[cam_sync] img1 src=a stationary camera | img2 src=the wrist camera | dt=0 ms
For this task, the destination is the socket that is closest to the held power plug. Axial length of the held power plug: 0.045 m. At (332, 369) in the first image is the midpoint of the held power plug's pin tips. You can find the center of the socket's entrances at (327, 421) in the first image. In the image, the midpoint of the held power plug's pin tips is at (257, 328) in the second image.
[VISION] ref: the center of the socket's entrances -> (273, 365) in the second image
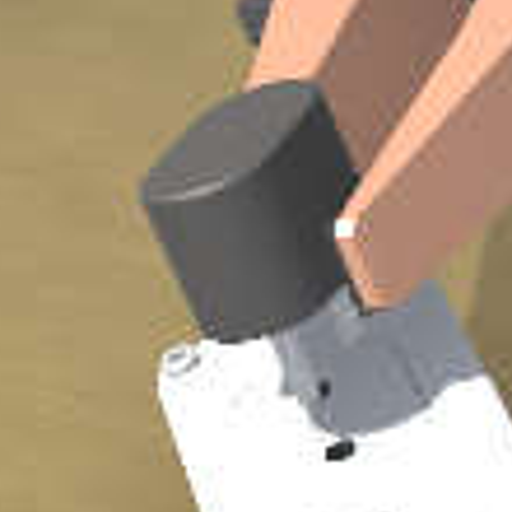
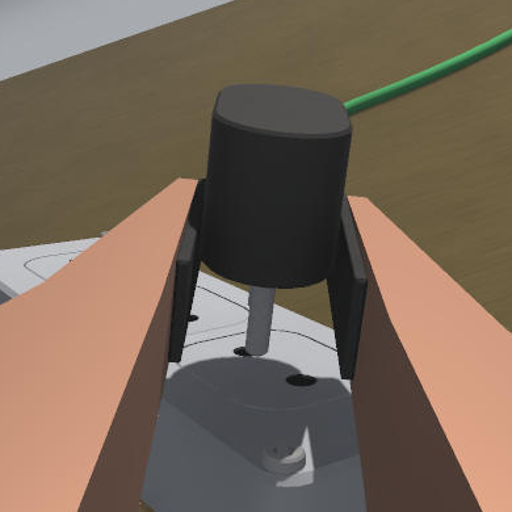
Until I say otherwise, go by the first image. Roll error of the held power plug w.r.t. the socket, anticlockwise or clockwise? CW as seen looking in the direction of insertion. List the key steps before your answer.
Across its leading end, its midline runs from (322, 371) to (343, 368)
Matched to the socket, that would run from (321, 375) to (344, 364)
So it's rolled about 34° clockwise
Answer: clockwise

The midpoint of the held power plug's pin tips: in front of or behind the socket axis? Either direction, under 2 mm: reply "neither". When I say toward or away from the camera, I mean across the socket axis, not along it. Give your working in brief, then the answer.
The first image: leading end at (332, 369), socket at (327, 421)
The second image: leading end at (257, 328), socket at (273, 365)
Let g be the gap along the axis, d the offset away from the first image's camera, and s the offset to the right in the first image
s ≈ 4.3 mm
In the first image it looks 7.4 mm out along the axis: 0.83 g + 0.56 d = 7.4
In the second image it looks 7.0 mm out along the axis: 0.93 g - 0.29 d - 0.2 s = 7.0
Solving: g = 8.6 mm, d = 0.5 mm
Answer: neither

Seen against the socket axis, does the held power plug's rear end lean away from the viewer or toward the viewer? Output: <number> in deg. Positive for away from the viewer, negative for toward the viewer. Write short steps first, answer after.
If it were straight, the held power plug would be seen about 57° from end-on
It's seen about 67° from end-on
Its rear end leans 67 - 57 = 10° away from the viewer, so its leading end points toward the viewer
Answer: +10

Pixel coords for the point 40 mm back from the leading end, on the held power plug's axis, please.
(241, 163)

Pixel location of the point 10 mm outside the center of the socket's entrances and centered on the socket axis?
(307, 375)

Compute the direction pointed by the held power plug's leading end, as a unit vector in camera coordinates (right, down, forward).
[0.35, 0.87, 0.35]

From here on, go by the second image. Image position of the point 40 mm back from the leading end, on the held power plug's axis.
(279, 132)

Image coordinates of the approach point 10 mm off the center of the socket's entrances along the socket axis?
(273, 316)

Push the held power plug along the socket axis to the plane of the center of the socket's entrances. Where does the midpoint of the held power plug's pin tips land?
(257, 370)

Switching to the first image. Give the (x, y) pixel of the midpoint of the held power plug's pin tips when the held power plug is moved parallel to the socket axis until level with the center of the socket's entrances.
(349, 409)
